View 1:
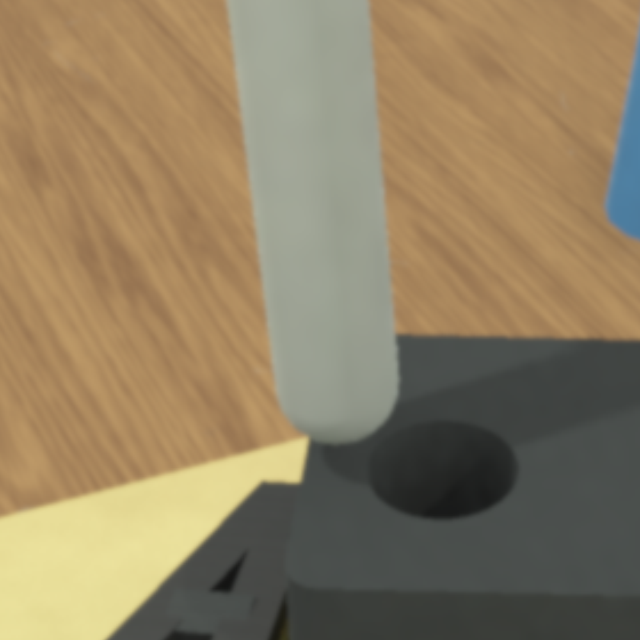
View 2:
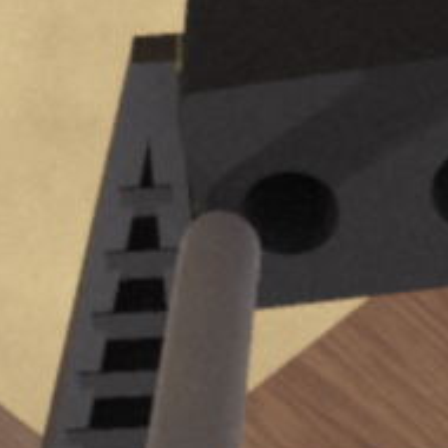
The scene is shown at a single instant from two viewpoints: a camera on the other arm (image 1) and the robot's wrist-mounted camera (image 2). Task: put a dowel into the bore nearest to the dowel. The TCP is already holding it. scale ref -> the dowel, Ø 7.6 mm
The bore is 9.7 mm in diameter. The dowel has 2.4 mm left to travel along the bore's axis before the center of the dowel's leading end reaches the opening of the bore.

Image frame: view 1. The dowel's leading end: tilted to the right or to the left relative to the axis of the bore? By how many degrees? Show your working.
Leading end at (342, 430)
20 mm back along its center line: (313, 152)
If it were straight, that would be at (330, 155)
The difference has a component of 16.3 px to the left
At about 17.61 px/mm, that's 16.3 / 17.61 = 0.9 mm
Its rear end leans asin(0.9 / 20) = 3° that way, so its leading end points to the right
Final answer: Right, 3°

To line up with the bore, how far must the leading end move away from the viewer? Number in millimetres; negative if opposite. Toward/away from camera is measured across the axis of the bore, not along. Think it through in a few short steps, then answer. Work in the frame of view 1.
View 1: leading end at (342, 430), bore at (442, 468)
View 2: leading end at (222, 230), bore at (289, 214)
Let g be the gap along the axis, d the offset away from view 1's camera, and s the offset to the right in view 1
s ≈ -6.3 mm
In view 1 it looks 2.5 mm out along the axis: 0.77 g + 0.64 d + 0.02 s = 2.5
In view 2 it looks 1.4 mm out along the axis: 0.54 g - 0.82 d - 0.19 s = 1.4
Solving: g = 2.3 mm, d = 1.3 mm
Final answer: -1.3

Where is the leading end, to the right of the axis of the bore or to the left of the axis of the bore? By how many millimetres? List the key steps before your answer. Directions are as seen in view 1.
Leading end at (342, 430), bore at (442, 468)
Gap along the axis ≈ 2.4 mm
Pushed straight in, it lands at (343, 459)
Its miss has a component of 99.1 px to the left
Scale that way ≈ 15.73 px/mm
Offset = 99.1 / 15.73 = 6.3 mm
Final answer: Left, 6.3 mm

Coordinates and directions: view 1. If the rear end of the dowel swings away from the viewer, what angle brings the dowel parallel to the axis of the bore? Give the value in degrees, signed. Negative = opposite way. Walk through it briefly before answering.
If it were straight, the dowel would be seen about 51° from end-on
It's seen about 53° from end-on
Its rear end leans 53 - 51 = 2° away from the viewer, so its leading end points toward the viewer
Final answer: -2
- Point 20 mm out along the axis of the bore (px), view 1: (441, 199)
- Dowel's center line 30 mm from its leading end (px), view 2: (196, 427)
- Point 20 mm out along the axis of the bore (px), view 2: (292, 337)
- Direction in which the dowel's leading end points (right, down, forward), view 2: [0.13, -0.54, 0.83]
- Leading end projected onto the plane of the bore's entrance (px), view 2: (223, 216)

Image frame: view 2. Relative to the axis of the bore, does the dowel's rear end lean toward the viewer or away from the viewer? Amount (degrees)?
0°
